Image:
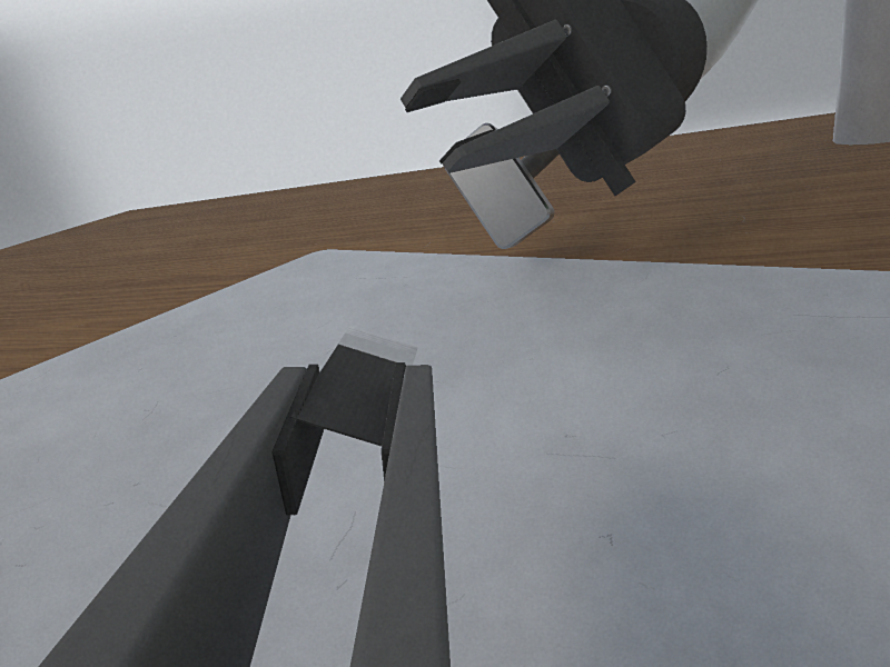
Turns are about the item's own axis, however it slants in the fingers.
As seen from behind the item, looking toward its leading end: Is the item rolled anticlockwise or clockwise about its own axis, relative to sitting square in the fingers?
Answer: Clockwise
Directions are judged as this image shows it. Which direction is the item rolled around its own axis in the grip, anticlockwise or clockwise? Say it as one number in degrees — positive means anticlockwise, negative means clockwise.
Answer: -19
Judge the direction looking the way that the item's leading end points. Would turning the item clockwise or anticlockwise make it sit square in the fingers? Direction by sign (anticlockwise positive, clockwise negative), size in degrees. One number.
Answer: +19
